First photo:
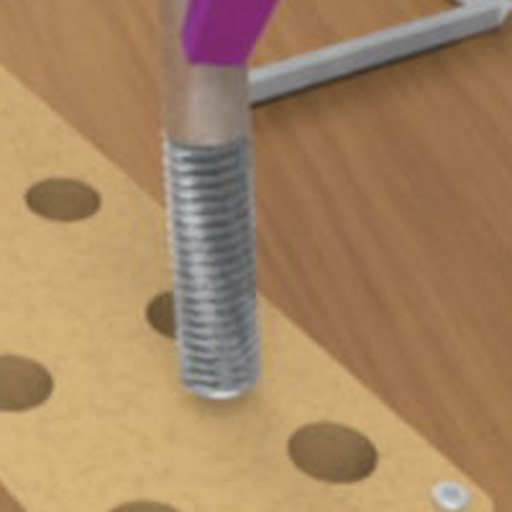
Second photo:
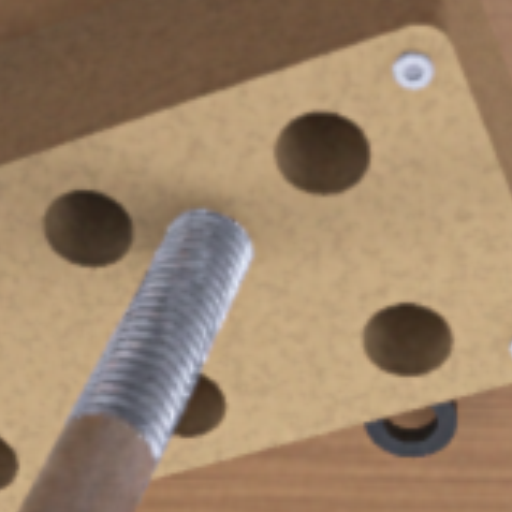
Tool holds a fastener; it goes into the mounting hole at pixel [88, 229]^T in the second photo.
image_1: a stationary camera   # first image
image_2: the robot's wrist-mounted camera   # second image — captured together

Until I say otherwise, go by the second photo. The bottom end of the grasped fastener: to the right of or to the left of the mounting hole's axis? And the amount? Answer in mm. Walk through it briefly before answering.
Leading end at [212, 241], mounting hole at [88, 229]
Gap along the axis ≈ 2.3 mm
Pushed straight in, it lands at [214, 232]
Its miss has a component of 121.5 px to the right
Scale that way ≈ 7.31 px/mm
Offset = 121.5 / 7.31 = 16.6 mm
=> right, 16.6 mm

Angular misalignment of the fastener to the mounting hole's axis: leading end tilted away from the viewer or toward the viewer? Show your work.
If it were straight, the fastener would be seen about 33° from end-on
It's seen about 43° from end-on
Its rear end leans 43 - 33 = 10° away from the viewer, so its leading end points toward the viewer
=> toward

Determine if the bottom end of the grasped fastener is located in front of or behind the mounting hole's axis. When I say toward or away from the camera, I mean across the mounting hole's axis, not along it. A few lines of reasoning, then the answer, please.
The second photo: leading end at [212, 241], mounting hole at [88, 229]
The first photo: leading end at [219, 378], mounting hole at [186, 315]
Let g be the gap along the axis, d the offset away from the second photo's camera, and s the offset to the right in the second photo
s ≈ 16.6 mm
In the second photo it looks -3.9 mm out along the axis: 0.56 g + 0.82 d - 0.06 s = -3.9
In the first photo it looks -8.4 mm out along the axis: 0.78 g - 0.03 d - 0.62 s = -8.4
Solving: g = 2.2 mm, d = -5.1 mm
=> in front

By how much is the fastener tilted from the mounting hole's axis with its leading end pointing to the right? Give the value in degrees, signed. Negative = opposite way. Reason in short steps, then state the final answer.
Leading end at [212, 241]
30 mm back along its center line: [135, 394]
If it were straight, that would be at [182, 378]
The difference has a component of 39.2 px to the left
At about 8.41 px/mm, that's 39.2 / 8.41 = 4.7 mm
Its rear end leans asin(4.7 / 30) = 9° that way, so its leading end points to the right
=> 9
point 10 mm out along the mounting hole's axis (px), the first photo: [193, 263]
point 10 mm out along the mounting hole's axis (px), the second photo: [74, 269]
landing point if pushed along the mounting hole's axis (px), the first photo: [217, 390]
